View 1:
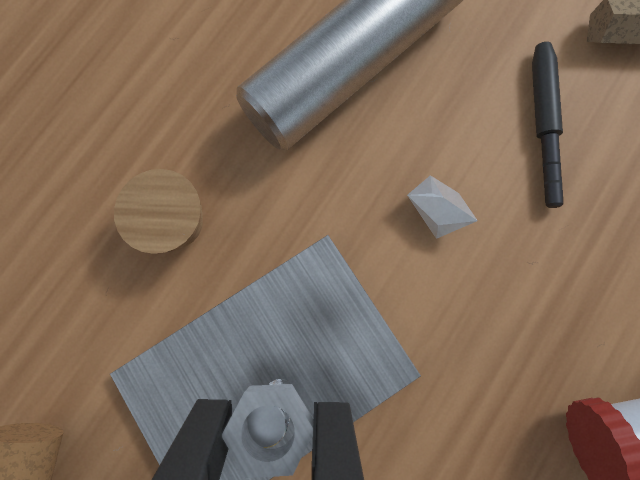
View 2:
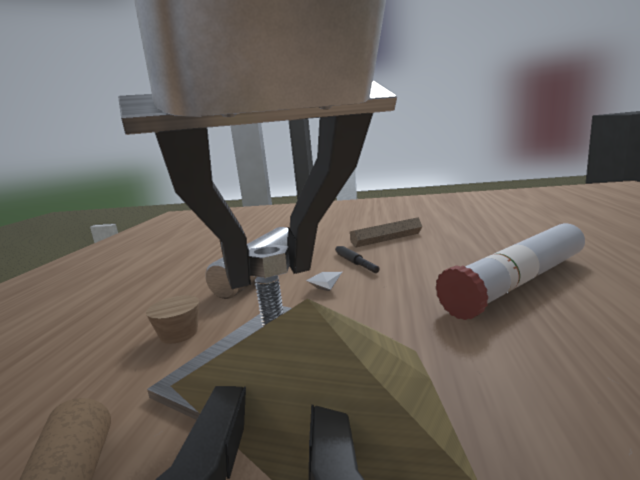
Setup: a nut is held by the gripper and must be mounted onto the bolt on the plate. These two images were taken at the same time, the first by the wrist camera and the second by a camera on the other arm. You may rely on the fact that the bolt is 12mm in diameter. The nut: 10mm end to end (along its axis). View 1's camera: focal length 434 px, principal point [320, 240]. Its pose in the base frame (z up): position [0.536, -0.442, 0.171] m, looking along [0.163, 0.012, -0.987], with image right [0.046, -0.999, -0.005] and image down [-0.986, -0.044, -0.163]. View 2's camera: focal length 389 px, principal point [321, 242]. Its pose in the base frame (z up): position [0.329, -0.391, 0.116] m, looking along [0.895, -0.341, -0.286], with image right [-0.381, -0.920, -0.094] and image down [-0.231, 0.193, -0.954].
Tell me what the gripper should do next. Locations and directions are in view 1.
Shift the nut 2.2 mm to the left and 1.4 mm toward the bottom of the picture. Then slide it straight on.
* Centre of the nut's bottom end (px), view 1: [271, 422]
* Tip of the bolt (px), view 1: [265, 425]
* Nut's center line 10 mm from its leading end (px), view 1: [268, 433]
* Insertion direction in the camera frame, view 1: [0.01, 0.16, 0.99]
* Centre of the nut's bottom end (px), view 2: [269, 270]
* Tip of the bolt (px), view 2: [266, 278]
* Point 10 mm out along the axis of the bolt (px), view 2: [263, 258]
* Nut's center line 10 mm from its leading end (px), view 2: [266, 250]
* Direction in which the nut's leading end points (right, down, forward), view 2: [0.08, 0.96, 0.27]
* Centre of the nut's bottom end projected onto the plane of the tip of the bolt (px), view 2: [270, 276]
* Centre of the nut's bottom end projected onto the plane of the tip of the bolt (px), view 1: [273, 420]

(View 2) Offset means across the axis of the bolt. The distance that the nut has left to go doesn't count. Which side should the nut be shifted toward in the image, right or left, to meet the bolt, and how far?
Left, 1.7 mm

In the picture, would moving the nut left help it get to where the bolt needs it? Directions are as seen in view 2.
Yes

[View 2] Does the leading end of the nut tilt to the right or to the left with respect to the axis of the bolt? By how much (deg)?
1 deg left
